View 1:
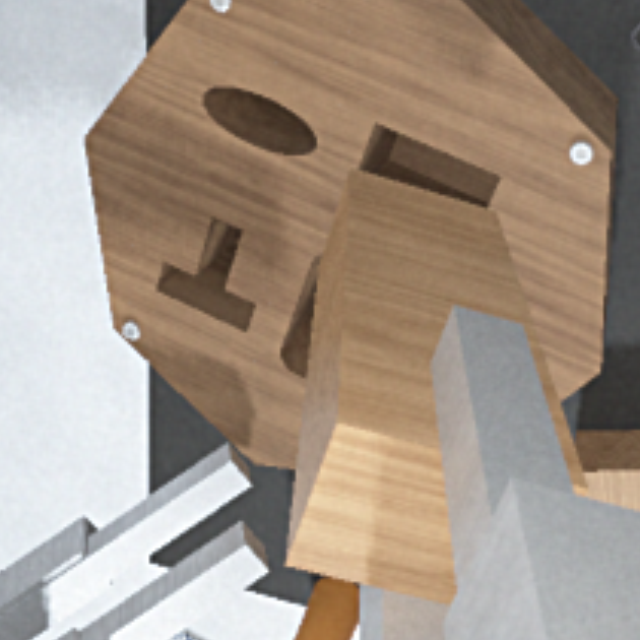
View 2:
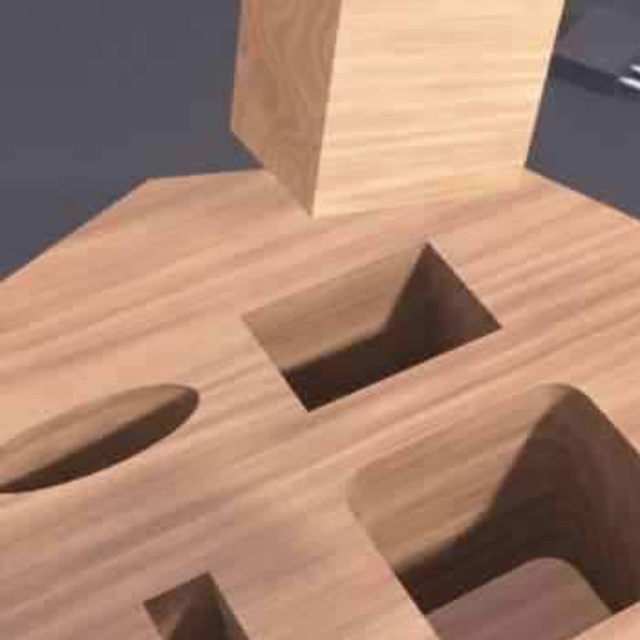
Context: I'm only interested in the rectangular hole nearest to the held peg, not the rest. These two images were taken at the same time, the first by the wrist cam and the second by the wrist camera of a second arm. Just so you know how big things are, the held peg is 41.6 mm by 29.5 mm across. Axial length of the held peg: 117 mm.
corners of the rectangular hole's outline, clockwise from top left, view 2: (238, 314), (427, 240), (503, 328), (307, 412)
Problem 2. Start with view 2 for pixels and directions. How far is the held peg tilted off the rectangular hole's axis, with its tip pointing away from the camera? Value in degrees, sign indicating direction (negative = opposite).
-9
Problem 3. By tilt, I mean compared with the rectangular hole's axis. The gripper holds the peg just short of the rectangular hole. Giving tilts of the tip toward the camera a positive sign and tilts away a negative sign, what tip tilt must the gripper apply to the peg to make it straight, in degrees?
-9°
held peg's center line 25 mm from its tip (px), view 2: (399, 25)
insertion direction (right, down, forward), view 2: [-0.04, 0.65, 0.76]
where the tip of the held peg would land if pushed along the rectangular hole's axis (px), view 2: (391, 311)
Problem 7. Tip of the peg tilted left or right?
Left
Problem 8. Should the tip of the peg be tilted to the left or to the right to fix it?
The tip should be tilted to the right.
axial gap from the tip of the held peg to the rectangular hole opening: 37.1 mm
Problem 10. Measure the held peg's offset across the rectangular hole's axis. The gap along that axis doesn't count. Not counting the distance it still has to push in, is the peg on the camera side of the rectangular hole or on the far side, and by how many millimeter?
On the far side, 2.2 mm.
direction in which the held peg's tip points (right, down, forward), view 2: [-0.24, 0.76, 0.60]
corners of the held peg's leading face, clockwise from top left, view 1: (350, 167), (496, 211), (459, 303), (319, 263)
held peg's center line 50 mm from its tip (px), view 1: (415, 326)
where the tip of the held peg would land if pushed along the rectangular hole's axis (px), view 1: (434, 196)
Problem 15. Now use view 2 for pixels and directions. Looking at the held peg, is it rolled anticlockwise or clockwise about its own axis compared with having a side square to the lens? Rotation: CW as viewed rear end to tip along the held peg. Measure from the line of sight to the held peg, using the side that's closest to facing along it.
anticlockwise
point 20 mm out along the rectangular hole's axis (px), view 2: (362, 243)
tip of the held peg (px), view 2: (377, 159)
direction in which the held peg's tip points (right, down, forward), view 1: [0.00, -0.41, 0.91]
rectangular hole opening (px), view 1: (420, 192)
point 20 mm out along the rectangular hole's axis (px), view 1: (405, 212)
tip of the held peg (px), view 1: (406, 237)
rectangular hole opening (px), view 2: (371, 321)
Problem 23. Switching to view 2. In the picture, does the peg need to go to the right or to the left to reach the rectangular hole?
It needs to go to the left.
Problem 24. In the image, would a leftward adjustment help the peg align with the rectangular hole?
Yes
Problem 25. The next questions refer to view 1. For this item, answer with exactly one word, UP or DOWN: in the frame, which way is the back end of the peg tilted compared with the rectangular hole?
DOWN
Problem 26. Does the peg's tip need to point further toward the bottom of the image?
Yes
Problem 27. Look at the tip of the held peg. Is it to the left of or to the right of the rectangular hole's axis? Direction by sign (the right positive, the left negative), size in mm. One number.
4.5
